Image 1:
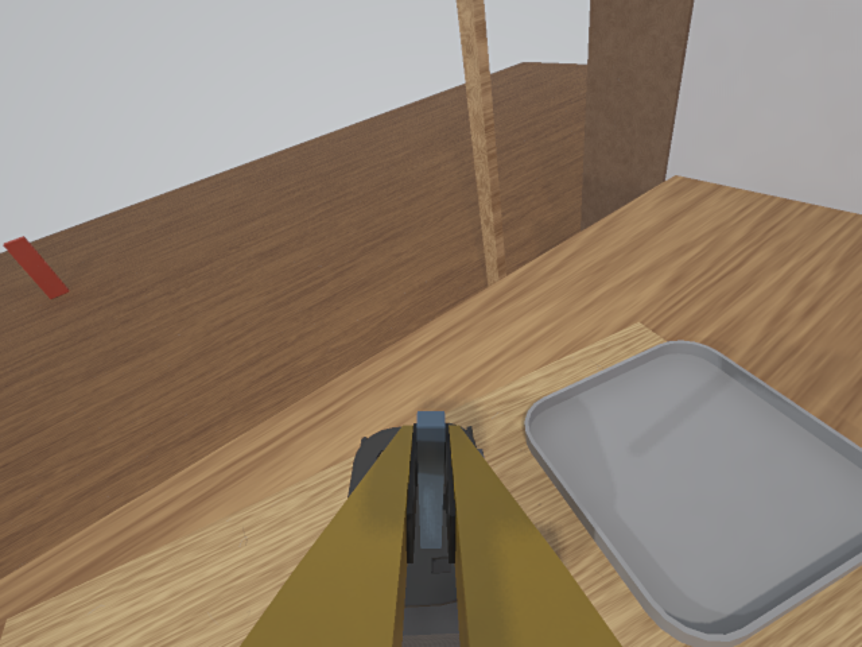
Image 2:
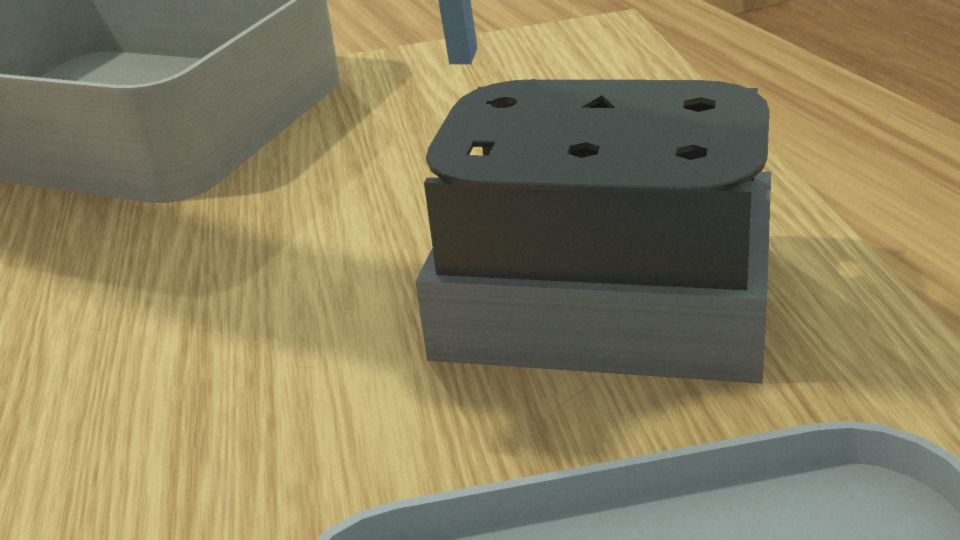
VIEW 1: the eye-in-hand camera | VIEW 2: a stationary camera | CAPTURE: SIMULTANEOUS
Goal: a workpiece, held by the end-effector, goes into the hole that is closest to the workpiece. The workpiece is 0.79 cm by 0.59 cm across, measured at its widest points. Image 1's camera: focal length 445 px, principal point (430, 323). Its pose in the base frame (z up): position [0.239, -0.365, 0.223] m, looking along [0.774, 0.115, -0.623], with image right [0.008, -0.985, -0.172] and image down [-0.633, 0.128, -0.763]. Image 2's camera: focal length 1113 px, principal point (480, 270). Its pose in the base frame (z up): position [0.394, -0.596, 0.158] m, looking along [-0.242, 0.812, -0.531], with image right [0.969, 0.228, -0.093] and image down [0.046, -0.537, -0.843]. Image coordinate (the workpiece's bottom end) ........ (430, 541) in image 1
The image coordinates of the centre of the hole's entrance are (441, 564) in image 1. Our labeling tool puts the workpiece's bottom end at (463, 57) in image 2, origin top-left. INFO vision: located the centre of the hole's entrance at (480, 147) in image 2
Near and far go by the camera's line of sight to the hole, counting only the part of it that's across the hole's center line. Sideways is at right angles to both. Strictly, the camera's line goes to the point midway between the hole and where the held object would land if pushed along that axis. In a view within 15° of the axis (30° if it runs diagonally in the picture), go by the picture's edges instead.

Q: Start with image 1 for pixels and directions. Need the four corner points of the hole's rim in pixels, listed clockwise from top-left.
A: (432, 557), (450, 556), (451, 571), (432, 572)
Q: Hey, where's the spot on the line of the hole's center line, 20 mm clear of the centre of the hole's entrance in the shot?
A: (433, 543)
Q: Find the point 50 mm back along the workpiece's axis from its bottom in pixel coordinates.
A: (430, 466)
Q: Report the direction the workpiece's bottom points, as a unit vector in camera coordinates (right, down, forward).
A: [0.00, 0.78, 0.63]
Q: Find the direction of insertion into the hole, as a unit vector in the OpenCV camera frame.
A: [0.17, 0.76, 0.62]
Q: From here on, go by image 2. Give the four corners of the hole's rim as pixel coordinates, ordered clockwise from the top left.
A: (473, 141), (494, 141), (488, 154), (466, 154)
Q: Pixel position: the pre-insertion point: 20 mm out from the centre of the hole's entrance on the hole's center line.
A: (473, 78)
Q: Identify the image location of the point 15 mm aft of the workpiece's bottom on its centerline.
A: (455, 4)
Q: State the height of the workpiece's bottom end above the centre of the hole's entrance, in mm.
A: 25.9 mm
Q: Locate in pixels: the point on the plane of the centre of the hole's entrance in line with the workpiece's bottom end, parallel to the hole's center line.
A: (473, 147)
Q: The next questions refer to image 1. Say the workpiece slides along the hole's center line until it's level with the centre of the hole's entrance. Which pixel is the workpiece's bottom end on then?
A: (441, 569)
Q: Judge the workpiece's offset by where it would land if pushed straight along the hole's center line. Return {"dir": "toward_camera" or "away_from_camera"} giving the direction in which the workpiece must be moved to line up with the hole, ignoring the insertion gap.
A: {"dir": "away_from_camera"}
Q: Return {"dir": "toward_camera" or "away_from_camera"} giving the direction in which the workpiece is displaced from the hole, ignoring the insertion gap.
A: {"dir": "toward_camera"}
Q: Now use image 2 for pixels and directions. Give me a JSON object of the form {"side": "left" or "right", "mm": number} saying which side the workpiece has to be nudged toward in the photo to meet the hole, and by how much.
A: {"side": "right", "mm": 1.9}
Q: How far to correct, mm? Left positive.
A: -1.9 mm
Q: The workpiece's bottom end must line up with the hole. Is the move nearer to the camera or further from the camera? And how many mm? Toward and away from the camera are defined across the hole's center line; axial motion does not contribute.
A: Nearer, 0.5 mm
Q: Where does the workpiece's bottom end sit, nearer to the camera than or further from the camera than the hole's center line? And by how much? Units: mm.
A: Further, 0.5 mm
